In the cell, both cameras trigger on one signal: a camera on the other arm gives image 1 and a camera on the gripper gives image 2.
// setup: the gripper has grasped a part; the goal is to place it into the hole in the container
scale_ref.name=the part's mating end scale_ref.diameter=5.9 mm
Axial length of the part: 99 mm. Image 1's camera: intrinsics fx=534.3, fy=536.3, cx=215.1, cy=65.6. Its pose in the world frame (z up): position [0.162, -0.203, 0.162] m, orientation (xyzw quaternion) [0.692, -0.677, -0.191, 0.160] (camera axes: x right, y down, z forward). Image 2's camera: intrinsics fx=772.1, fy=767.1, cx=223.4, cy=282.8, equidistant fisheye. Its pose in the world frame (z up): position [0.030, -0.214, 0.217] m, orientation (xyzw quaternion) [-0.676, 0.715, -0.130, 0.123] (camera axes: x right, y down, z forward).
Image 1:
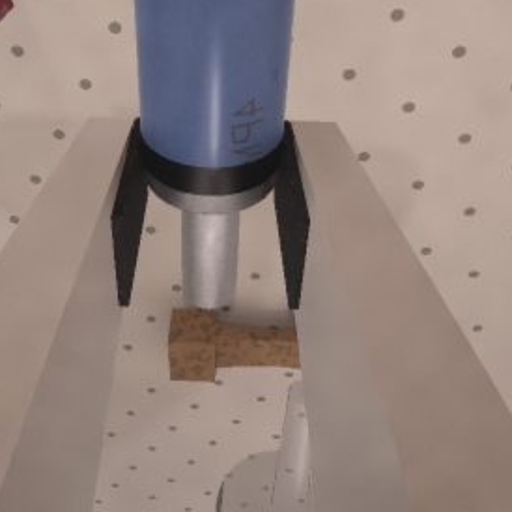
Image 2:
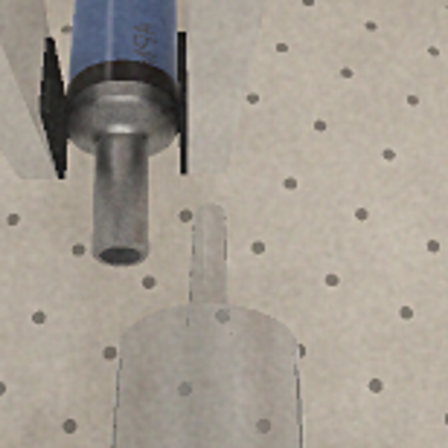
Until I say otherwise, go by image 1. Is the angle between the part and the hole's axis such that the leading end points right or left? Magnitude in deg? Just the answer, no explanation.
Right, 1.6 degrees
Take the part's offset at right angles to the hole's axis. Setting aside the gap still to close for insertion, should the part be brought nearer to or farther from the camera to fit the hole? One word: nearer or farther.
farther
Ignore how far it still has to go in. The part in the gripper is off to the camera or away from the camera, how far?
To the camera, 15.6 mm.
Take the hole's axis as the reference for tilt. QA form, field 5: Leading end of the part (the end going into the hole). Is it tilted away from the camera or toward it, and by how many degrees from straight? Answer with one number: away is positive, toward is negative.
13.2°
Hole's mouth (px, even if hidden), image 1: (209, 287)
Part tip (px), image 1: (304, 392)
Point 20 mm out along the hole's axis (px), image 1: (207, 360)
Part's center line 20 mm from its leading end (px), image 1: (290, 497)
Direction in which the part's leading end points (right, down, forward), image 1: [0.07, -0.97, -0.23]
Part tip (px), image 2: (209, 214)
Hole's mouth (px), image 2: (120, 256)
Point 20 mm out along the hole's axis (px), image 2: (120, 368)
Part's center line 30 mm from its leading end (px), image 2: (208, 394)
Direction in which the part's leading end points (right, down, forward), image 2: [0.00, -0.81, 0.59]
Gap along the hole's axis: 2.0 mm
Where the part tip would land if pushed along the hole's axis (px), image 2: (209, 202)
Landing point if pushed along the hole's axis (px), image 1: (305, 384)
